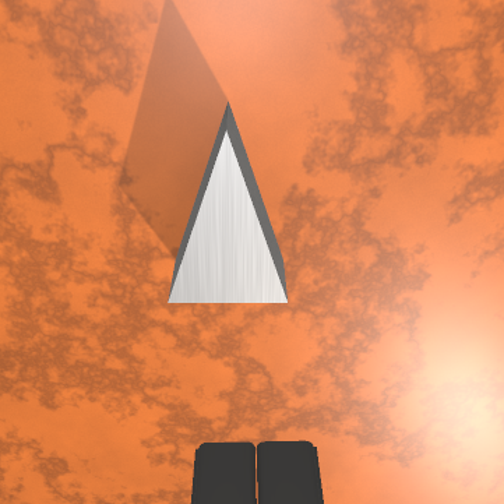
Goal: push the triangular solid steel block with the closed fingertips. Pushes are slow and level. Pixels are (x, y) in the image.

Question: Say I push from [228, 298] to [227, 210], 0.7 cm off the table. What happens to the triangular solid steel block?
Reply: It slides along with almost no turn.
